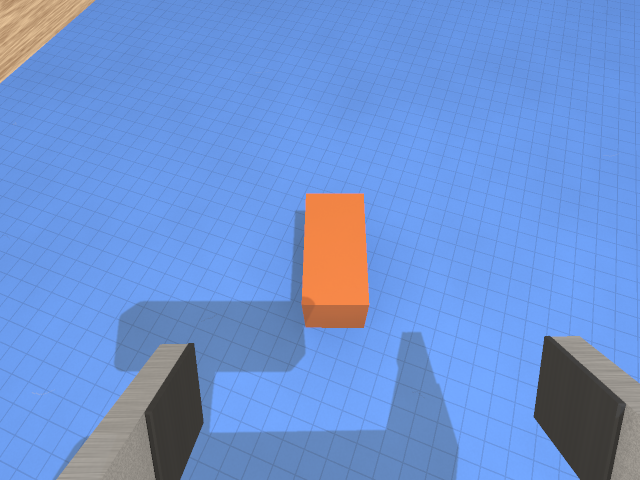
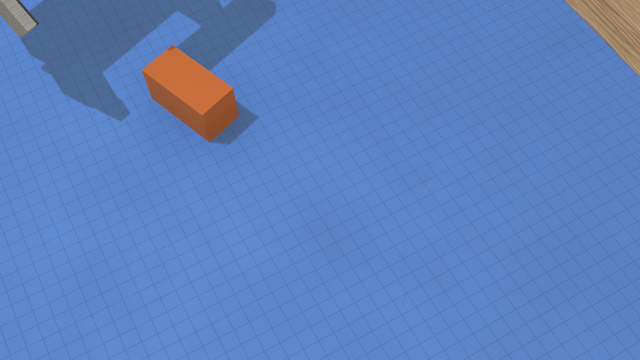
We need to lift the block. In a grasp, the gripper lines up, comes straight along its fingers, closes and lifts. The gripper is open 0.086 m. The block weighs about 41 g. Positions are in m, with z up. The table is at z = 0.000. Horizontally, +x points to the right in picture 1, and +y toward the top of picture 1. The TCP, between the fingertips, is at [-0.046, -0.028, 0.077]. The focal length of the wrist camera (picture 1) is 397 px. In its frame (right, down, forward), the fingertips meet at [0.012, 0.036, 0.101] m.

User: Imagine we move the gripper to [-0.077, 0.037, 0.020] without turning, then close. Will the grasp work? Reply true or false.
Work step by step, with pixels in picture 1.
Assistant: Open fingertips: [189, 259] and [375, 255]
Their height above the table: 0.020 m
Way in: clear.
The fingers overlap it by 0.026 m from their tips.
Width at the pads: 0.027 m
Once gripped, the pads press on it head-on.
Weight: about 41 g
Center of mass: [334, 260]
The pads can hold that.
Answer: true

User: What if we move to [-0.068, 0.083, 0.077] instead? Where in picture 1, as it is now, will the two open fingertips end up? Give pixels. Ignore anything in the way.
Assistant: [185, 90] and [402, 84]

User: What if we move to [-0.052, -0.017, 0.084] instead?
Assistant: [174, 331] and [513, 324]

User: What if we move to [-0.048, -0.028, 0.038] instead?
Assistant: [226, 404] and [480, 399]

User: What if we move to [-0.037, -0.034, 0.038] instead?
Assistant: [257, 421] and [517, 417]

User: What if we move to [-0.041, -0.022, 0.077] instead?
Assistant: [222, 358] and [551, 352]

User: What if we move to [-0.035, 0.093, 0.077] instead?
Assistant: [270, 71] and [482, 65]

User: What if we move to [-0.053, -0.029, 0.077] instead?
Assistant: [169, 387] and [508, 381]

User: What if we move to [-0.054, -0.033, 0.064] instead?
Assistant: [178, 409] and [490, 404]
